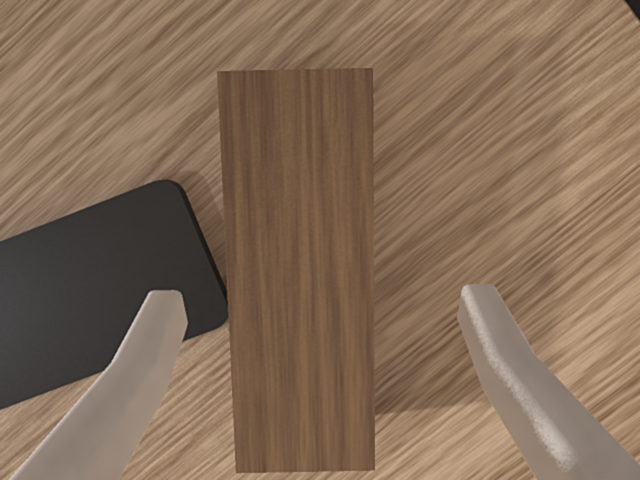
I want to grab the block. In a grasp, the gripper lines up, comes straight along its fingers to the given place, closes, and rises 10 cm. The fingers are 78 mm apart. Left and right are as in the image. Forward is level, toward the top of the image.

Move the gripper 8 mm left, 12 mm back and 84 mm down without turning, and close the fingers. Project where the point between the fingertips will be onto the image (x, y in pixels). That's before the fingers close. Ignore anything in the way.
[302, 281]

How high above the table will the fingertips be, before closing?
30 mm

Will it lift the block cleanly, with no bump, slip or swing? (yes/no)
yes
